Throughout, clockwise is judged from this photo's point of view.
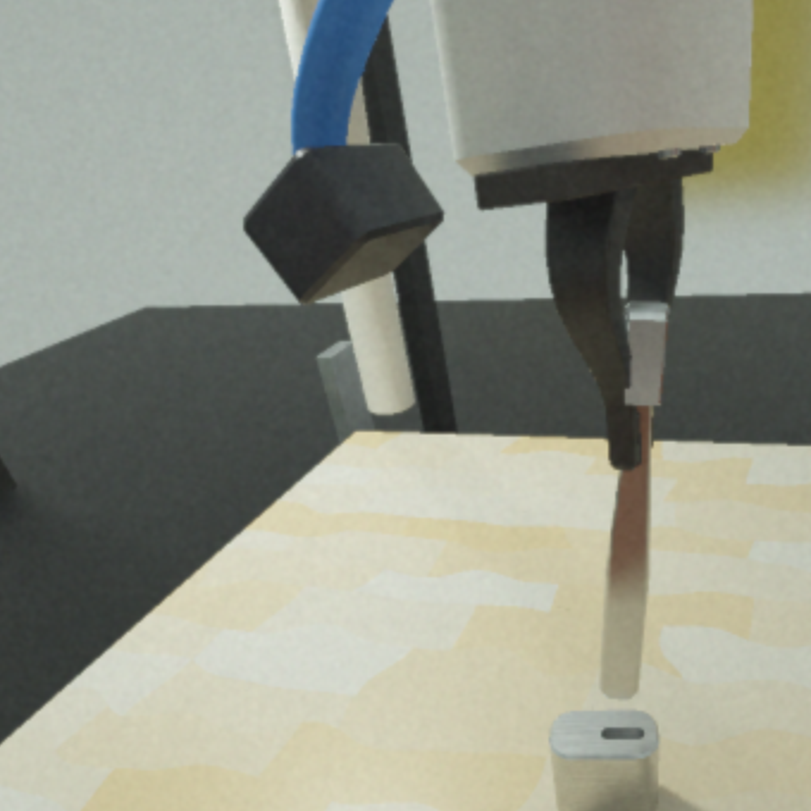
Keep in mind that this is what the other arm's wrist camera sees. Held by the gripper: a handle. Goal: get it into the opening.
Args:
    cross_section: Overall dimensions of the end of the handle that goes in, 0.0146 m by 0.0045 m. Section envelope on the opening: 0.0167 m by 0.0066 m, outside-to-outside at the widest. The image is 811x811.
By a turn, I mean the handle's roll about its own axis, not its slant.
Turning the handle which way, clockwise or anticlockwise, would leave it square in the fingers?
Clockwise
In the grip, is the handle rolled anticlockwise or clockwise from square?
Anticlockwise
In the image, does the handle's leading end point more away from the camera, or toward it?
Away
